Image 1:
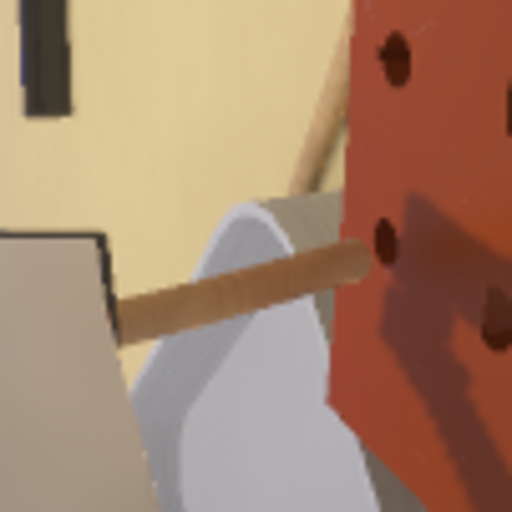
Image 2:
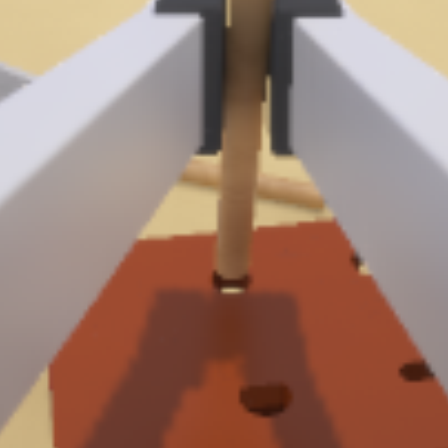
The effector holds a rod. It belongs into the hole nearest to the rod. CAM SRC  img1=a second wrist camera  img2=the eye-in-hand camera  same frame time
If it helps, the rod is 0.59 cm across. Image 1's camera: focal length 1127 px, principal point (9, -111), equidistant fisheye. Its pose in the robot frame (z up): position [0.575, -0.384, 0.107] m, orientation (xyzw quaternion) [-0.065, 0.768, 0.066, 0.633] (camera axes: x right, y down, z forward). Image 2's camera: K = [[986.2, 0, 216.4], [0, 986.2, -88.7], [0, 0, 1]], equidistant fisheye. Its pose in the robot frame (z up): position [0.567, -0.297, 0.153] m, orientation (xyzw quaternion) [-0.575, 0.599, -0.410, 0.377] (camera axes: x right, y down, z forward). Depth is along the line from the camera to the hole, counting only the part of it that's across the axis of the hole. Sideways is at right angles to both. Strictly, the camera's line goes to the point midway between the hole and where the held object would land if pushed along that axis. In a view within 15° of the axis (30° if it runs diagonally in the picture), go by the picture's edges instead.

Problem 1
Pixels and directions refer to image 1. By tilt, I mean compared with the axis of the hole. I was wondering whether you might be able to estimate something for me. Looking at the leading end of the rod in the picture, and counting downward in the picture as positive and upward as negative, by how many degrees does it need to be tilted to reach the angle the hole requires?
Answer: +6°

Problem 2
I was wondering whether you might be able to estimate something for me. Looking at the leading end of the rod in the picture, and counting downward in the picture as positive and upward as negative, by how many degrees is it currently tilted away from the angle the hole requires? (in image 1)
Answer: -6°

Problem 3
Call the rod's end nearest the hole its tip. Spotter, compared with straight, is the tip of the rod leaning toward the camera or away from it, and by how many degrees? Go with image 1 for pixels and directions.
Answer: Away from the camera, 10°

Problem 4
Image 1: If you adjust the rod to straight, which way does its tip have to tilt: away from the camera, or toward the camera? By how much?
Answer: Toward the camera, 10 degrees
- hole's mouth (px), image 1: (384, 243)
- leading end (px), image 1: (360, 257)
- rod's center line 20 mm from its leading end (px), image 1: (240, 292)
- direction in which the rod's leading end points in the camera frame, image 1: [0.92, -0.06, 0.39]
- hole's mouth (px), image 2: (231, 279)
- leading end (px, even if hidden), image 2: (232, 267)
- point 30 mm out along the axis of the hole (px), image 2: (236, 145)
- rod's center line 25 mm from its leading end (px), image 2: (238, 176)
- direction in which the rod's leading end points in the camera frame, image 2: [-0.03, 0.83, 0.56]
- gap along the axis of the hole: 5.1 mm
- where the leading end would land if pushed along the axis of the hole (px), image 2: (231, 288)
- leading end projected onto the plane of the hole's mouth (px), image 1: (392, 252)

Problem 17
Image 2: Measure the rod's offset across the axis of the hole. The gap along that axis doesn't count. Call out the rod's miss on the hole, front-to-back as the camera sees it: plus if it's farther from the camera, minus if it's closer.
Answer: -2.4 mm

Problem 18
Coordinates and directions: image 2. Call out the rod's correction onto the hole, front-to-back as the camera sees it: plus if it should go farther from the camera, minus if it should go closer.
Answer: +2.4 mm
